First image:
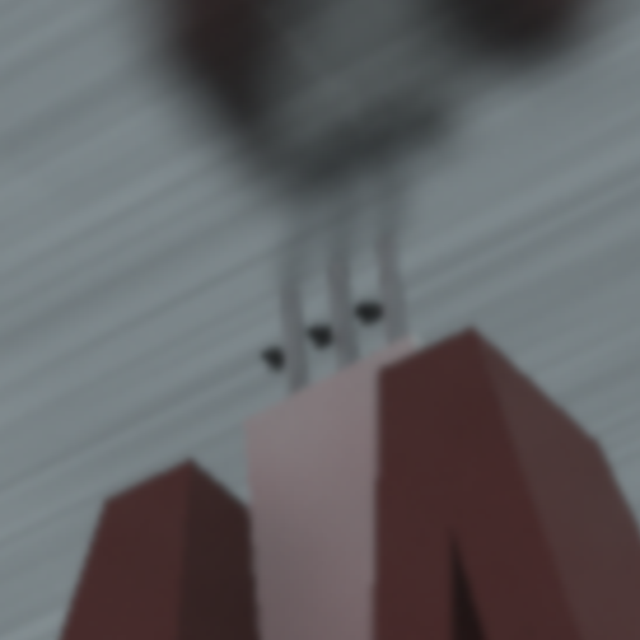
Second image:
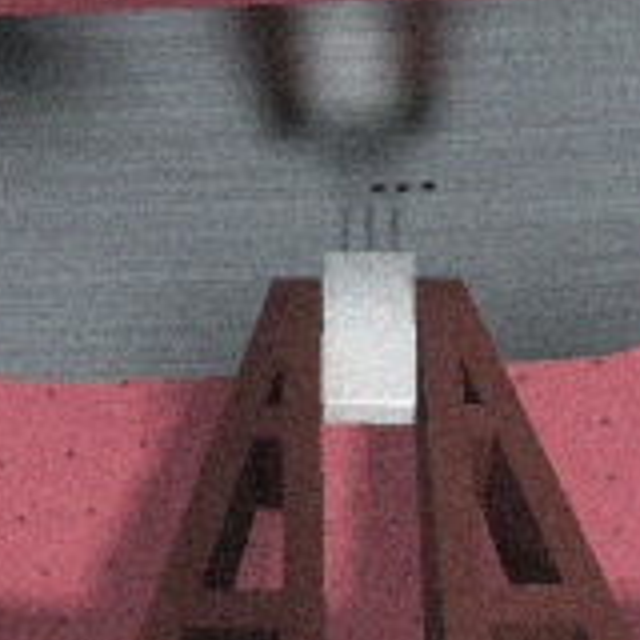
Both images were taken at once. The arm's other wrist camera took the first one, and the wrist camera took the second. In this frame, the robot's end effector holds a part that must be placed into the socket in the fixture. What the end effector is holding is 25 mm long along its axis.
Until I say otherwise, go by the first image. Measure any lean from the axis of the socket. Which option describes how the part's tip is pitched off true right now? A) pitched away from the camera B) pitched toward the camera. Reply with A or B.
B
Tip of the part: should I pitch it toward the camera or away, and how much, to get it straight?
Away, 3°
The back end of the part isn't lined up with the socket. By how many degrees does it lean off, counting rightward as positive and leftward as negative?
+7°
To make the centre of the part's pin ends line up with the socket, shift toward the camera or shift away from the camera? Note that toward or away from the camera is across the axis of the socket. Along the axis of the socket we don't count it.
away
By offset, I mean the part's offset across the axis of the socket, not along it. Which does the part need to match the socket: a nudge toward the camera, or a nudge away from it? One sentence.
It needs a nudge away from the camera.
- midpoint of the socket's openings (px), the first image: (323, 337)
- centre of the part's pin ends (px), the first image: (337, 269)
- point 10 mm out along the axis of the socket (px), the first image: (314, 516)
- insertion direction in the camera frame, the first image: [0.07, -0.59, 0.80]
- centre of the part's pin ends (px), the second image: (369, 212)
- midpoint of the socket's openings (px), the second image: (402, 188)
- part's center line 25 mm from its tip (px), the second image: (367, 412)
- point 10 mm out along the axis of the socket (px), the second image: (410, 270)
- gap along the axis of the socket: 0.4 mm
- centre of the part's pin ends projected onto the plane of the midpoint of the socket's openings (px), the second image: (369, 209)
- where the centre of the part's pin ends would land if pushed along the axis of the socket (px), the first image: (338, 262)
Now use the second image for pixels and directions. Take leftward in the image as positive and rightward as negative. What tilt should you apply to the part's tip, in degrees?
3°
